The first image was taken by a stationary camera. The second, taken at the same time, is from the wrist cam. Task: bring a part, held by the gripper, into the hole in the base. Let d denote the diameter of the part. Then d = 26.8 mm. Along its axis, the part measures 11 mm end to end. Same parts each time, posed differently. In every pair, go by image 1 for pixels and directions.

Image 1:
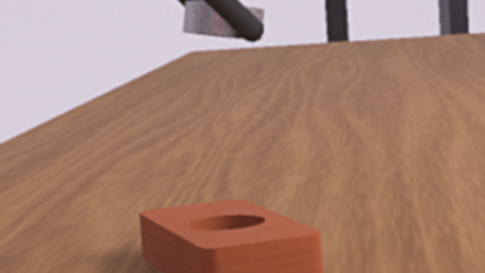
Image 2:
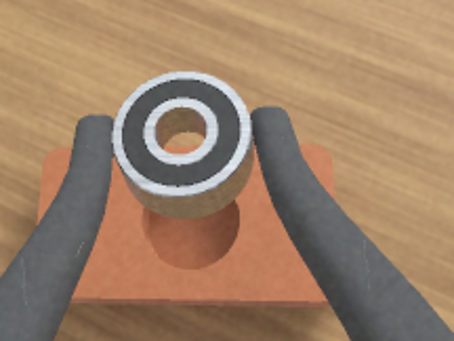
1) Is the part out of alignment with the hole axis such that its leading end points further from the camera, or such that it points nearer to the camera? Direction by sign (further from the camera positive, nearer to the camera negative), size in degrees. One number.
-4

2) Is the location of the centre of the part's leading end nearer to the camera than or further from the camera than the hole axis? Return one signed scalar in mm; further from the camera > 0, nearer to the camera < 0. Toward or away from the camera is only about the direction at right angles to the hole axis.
-6.2
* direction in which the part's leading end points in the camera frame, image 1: [-0.11, 0.99, 0.07]
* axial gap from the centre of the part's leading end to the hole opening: 64.7 mm

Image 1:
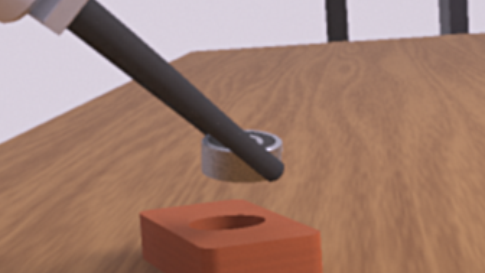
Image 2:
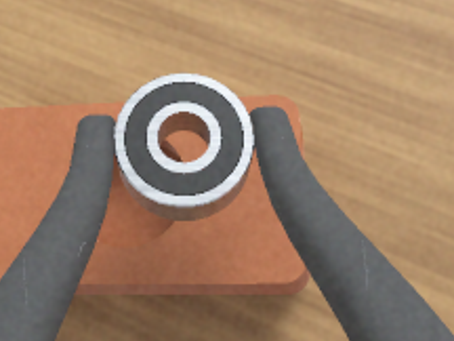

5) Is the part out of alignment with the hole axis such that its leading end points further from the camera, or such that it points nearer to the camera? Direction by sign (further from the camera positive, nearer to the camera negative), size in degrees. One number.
9

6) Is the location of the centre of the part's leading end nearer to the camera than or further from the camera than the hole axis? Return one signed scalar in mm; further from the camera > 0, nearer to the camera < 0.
-15.4
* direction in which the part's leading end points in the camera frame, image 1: [-0.02, 0.95, 0.30]
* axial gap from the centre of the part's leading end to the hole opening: 20.1 mm

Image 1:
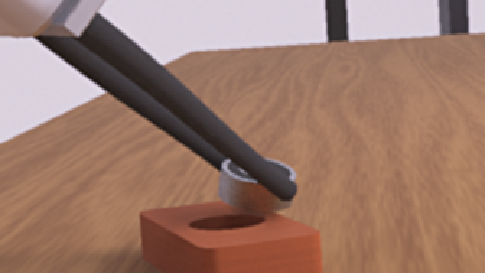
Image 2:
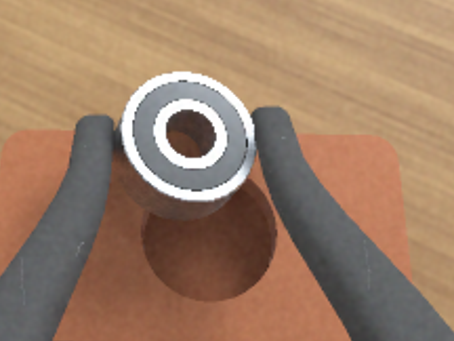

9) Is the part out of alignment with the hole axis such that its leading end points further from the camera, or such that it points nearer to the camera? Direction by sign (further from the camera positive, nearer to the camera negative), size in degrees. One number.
12

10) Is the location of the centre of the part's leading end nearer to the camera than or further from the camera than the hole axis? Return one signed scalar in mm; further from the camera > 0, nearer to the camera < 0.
10.6
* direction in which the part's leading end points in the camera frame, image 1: [-0.12, 0.93, 0.34]
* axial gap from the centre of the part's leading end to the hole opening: 6.3 mm

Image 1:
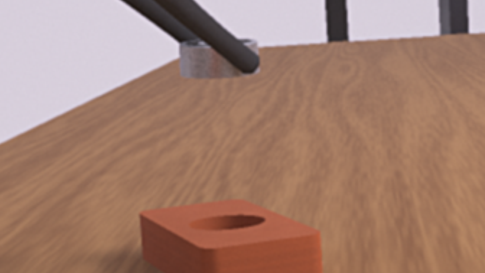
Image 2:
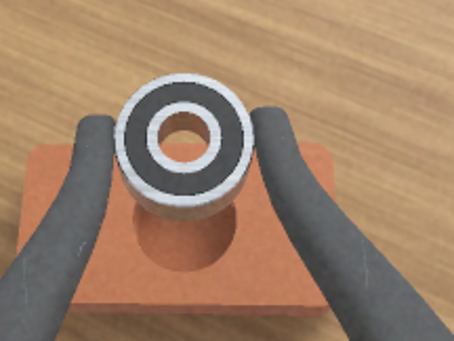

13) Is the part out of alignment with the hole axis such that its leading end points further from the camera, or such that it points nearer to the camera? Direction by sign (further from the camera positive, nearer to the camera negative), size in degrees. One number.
3

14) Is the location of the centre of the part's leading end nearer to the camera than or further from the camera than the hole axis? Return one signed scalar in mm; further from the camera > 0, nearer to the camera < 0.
-3.1
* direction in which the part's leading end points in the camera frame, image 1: [0.04, 0.98, 0.20]
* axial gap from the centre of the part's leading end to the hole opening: 52.2 mm

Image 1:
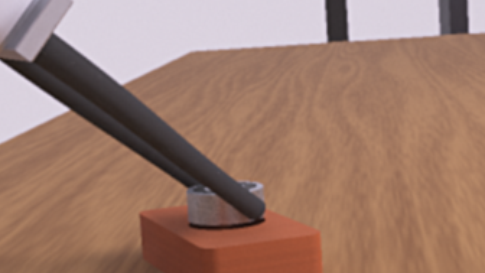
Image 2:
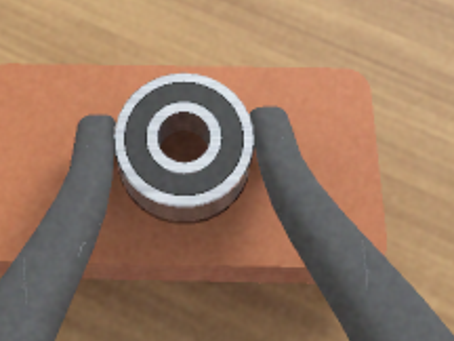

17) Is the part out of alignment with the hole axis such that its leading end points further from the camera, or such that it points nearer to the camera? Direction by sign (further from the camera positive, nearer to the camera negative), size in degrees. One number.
0

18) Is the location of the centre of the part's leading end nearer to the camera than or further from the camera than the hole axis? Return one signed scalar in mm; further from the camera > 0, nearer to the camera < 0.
0.0
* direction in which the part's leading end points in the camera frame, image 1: [0.07, 0.99, 0.14]
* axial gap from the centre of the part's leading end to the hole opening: 1.7 mm

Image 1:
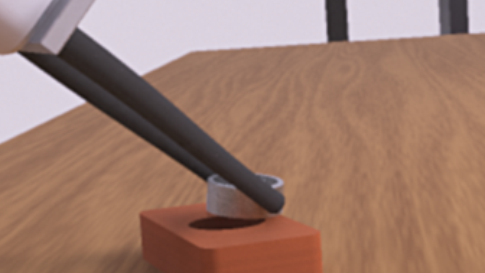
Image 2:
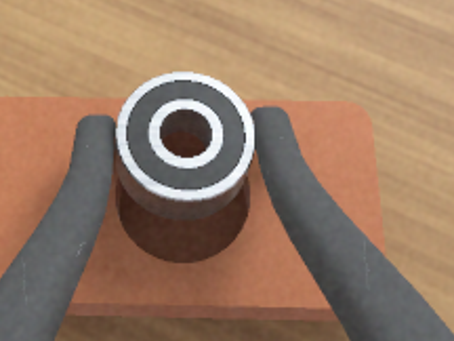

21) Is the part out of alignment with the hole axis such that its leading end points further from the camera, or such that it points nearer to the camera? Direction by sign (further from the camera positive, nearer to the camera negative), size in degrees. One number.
3

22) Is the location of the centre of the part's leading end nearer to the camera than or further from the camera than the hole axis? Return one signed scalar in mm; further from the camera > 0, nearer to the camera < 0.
2.5
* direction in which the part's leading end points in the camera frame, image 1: [-0.04, 0.98, 0.19]
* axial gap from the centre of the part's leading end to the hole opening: 3.6 mm
